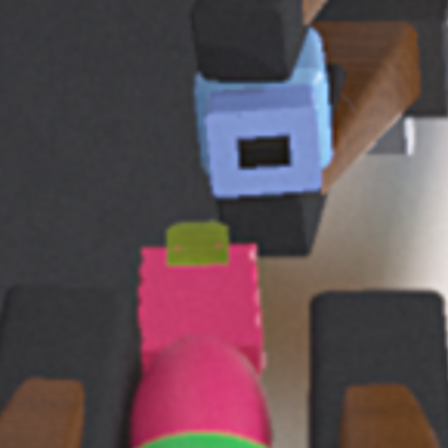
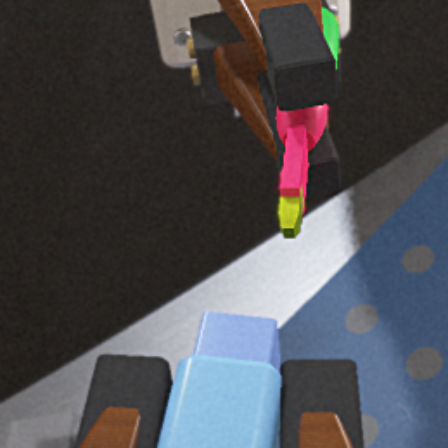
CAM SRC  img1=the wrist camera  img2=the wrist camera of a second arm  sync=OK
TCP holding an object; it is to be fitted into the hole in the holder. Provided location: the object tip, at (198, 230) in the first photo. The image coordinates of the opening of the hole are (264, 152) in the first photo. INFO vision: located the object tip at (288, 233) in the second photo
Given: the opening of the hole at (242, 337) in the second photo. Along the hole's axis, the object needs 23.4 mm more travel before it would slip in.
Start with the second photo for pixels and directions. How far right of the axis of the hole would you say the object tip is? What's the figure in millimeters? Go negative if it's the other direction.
3.9
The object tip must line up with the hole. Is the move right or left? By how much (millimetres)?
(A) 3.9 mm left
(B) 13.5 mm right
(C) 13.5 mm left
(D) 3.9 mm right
A
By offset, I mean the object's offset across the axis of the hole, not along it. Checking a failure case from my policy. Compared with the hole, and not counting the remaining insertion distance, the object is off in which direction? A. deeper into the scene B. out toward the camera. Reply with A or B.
A
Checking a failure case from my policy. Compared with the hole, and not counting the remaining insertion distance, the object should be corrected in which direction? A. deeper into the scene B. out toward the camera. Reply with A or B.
B
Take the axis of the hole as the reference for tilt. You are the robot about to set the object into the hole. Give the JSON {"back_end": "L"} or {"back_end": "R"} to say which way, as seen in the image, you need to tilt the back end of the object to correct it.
{"back_end": "R"}
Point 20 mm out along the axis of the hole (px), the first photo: (265, 239)
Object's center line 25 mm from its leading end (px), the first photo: (201, 399)
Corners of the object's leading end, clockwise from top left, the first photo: (181, 222), (214, 221), (214, 238), (182, 240)
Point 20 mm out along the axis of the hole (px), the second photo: (264, 225)
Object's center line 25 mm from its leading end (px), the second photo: (300, 124)
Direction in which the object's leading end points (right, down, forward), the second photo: [-0.09, 0.68, -0.72]
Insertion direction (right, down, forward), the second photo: [-0.13, 0.65, -0.75]
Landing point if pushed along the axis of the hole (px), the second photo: (267, 360)
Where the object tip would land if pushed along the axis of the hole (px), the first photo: (207, 129)
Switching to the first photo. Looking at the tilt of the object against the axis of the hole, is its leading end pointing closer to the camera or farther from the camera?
Closer
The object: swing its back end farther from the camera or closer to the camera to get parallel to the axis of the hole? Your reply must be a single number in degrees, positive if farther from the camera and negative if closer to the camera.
-2
